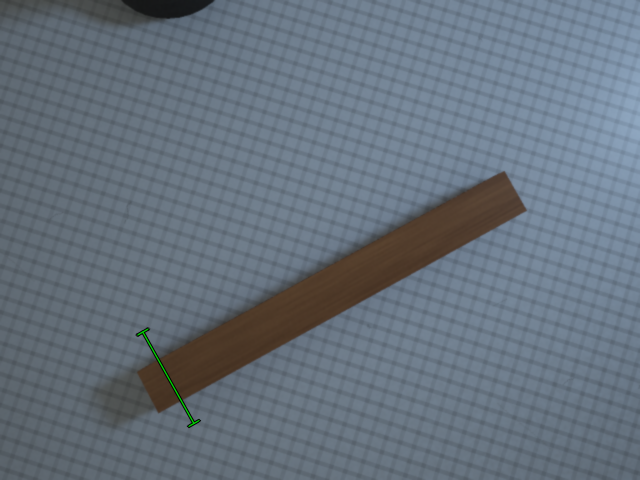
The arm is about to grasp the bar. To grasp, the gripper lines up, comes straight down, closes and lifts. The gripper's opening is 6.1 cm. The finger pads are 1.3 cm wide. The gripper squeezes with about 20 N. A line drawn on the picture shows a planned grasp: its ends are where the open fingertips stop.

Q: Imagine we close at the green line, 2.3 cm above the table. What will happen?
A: The fingers miss it, and close on air.
